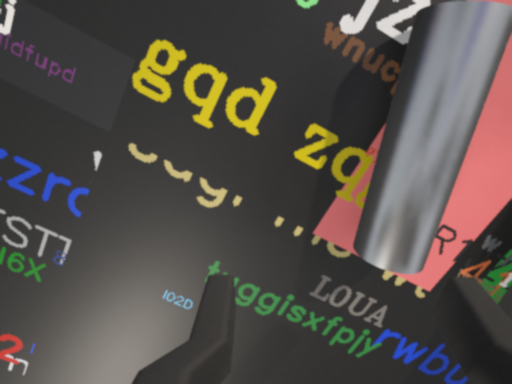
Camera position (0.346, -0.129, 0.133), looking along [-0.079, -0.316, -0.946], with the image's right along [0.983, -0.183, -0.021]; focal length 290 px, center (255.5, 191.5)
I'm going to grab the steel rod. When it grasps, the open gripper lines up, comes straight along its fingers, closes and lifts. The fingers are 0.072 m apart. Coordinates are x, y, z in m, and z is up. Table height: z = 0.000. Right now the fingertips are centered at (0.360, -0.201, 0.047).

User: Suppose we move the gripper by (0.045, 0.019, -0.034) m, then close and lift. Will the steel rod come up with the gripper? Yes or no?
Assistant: Yes

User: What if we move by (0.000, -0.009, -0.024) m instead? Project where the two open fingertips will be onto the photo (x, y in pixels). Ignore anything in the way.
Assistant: (245, 275) and (408, 276)

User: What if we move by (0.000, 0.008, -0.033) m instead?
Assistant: (238, 232) and (397, 234)

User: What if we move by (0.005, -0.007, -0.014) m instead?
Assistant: (252, 283) and (430, 285)

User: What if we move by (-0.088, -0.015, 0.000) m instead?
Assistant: (25, 355) and (206, 358)
